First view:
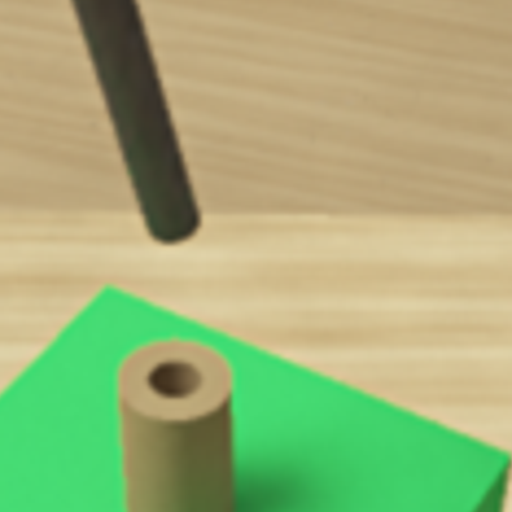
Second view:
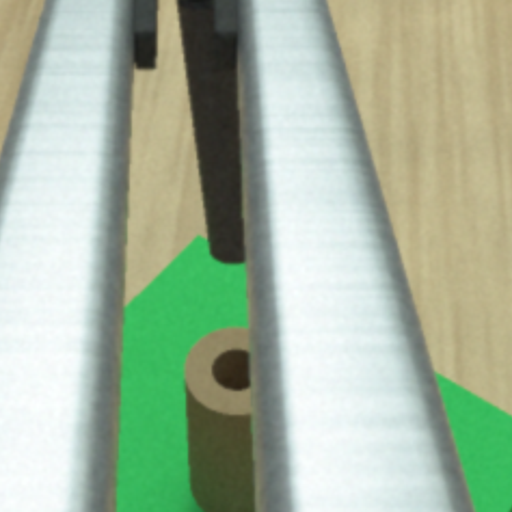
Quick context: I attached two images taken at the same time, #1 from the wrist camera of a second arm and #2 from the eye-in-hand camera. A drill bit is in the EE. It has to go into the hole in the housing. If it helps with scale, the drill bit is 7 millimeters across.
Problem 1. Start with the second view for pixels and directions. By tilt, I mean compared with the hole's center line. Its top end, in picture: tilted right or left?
left
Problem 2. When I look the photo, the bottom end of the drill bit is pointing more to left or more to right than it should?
right
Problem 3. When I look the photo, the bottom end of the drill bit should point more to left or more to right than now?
left
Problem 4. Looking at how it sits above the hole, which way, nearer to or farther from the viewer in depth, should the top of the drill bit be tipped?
Toward the viewer
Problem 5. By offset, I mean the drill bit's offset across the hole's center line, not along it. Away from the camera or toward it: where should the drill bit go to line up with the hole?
Away from it
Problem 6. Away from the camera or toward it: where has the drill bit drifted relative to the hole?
Toward it
